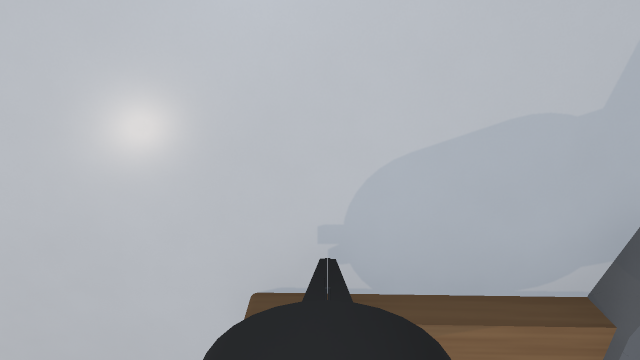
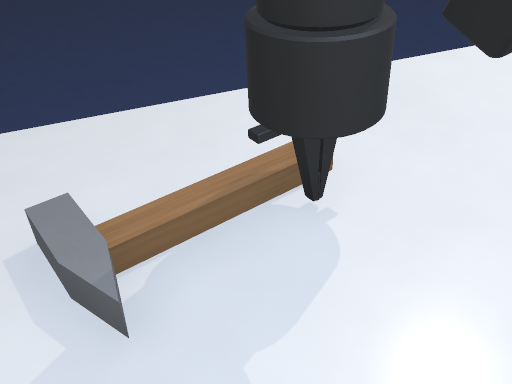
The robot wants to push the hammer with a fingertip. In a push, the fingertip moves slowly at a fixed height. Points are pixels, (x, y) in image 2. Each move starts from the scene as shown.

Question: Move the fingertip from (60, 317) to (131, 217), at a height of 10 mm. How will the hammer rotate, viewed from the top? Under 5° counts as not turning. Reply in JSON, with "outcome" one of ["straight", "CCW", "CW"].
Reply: {"outcome": "CCW"}

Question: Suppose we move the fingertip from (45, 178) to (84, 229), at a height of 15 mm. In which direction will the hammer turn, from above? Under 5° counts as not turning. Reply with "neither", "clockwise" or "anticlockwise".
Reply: neither

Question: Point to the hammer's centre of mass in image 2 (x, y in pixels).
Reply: (94, 246)

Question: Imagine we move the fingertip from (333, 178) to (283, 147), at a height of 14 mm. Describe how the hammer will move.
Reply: It slides, and turns counterclockwise by about 10° (seen from above).

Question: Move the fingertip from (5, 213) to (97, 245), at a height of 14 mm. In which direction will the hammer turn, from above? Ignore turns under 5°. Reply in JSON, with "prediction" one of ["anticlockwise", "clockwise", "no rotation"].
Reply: {"prediction": "no rotation"}
